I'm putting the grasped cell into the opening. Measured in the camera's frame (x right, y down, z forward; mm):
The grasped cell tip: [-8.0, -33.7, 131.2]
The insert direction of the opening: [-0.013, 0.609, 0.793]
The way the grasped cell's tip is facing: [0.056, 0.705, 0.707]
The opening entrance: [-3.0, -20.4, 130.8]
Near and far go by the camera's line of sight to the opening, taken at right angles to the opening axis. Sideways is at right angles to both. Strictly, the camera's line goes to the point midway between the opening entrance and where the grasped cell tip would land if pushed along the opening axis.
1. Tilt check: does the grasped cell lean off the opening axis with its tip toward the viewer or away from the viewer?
Toward
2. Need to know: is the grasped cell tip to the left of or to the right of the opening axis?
Left
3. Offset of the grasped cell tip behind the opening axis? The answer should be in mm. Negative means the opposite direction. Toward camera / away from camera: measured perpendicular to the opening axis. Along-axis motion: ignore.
11
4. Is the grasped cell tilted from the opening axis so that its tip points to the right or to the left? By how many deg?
Right, 4°
